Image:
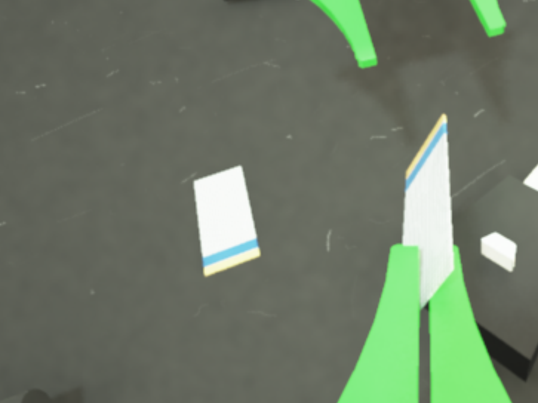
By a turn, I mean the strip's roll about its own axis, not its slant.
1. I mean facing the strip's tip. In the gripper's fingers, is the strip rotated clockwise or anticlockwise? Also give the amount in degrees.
28 degrees anticlockwise

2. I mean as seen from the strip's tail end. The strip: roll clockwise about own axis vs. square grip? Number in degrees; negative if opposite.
28

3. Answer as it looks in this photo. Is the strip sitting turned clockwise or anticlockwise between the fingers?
Clockwise

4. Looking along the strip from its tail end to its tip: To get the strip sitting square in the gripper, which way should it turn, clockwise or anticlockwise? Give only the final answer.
Anticlockwise
